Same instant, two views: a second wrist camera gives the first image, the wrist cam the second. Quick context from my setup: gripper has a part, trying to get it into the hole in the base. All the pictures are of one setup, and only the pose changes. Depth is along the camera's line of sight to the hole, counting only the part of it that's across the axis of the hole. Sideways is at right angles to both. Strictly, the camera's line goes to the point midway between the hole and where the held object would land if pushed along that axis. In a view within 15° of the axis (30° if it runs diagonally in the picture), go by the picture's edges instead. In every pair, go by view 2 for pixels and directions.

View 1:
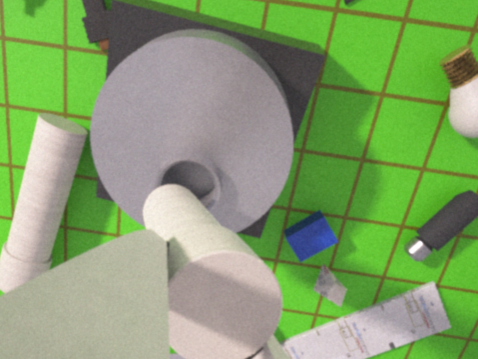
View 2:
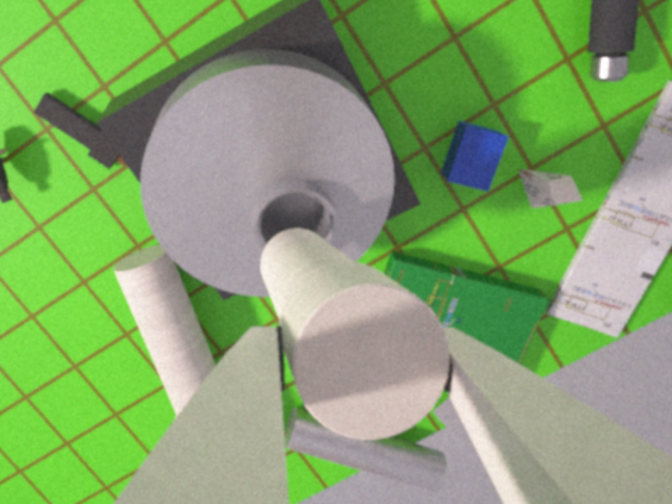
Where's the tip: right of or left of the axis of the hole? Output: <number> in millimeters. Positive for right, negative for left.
-2
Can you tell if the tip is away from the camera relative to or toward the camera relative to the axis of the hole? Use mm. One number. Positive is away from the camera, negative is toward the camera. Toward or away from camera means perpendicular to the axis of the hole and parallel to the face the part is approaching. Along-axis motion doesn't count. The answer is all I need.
+9
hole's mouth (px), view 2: (295, 227)
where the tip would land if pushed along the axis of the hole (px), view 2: (293, 245)

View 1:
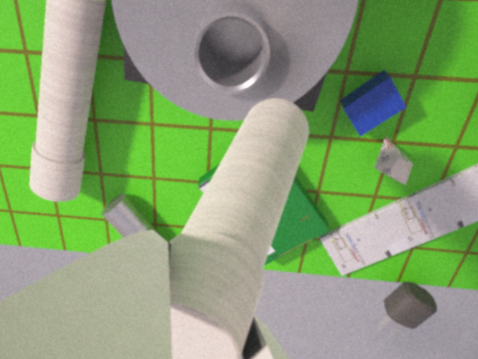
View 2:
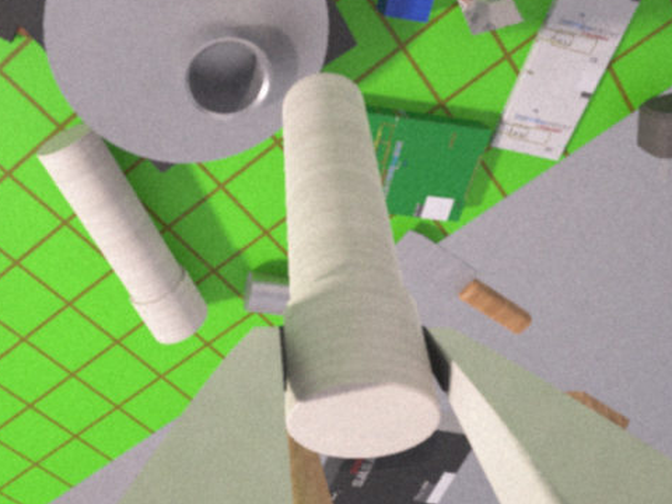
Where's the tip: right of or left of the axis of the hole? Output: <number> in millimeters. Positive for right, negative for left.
+31
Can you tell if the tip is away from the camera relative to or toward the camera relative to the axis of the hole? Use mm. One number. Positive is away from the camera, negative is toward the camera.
+13
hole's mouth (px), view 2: (227, 81)
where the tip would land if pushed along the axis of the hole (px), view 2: (306, 78)

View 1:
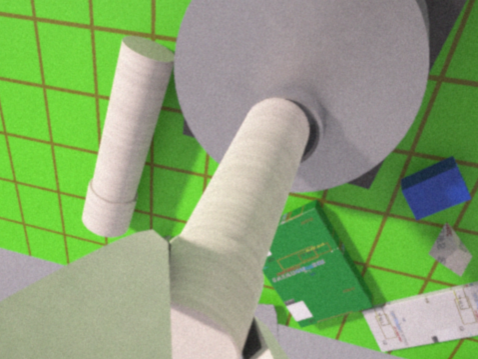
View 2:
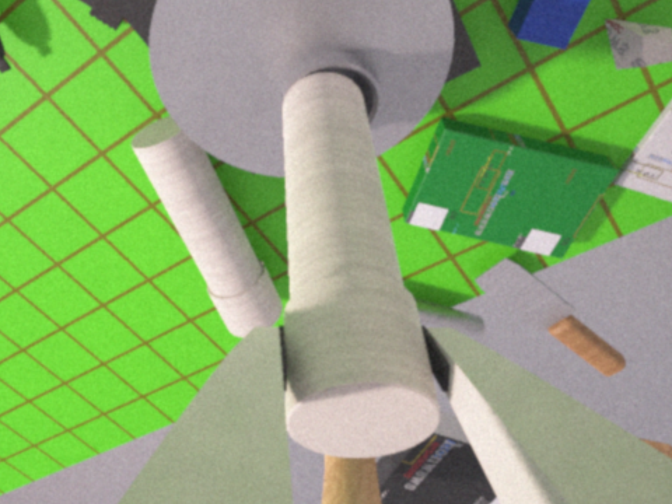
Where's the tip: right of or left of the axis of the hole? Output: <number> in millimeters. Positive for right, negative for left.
-4
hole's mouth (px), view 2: (332, 106)
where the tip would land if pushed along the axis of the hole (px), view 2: (323, 107)

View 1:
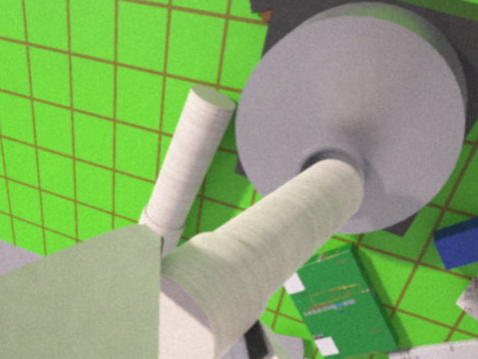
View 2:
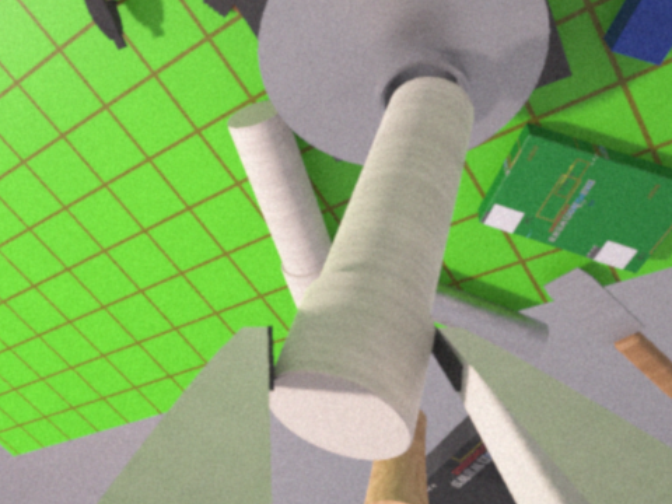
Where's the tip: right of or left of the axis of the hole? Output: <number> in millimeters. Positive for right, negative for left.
+2
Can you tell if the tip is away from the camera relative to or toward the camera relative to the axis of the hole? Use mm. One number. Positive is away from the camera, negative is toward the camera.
-9
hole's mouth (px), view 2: (423, 102)
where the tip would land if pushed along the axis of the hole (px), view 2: (427, 83)

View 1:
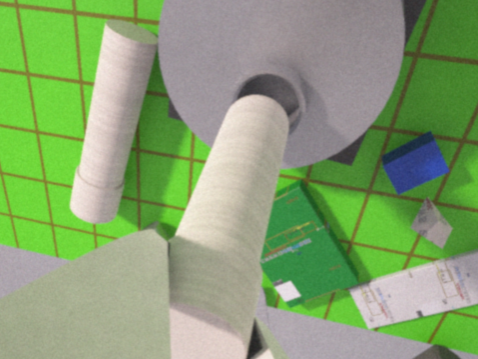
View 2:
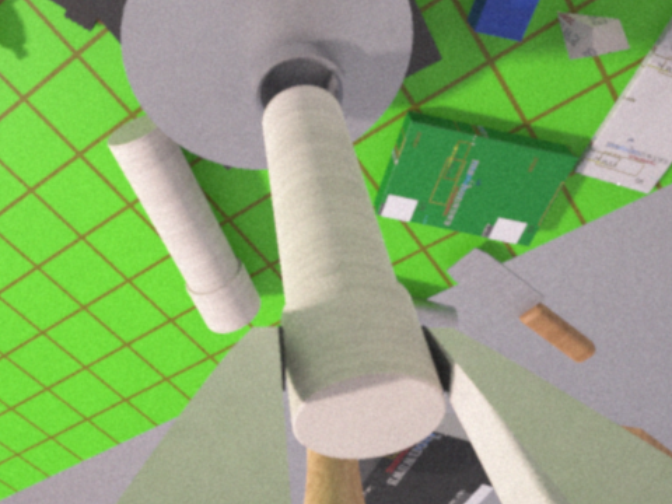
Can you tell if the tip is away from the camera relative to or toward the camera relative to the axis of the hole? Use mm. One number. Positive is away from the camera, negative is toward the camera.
+4
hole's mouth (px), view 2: (299, 96)
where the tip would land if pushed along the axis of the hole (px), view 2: (300, 105)
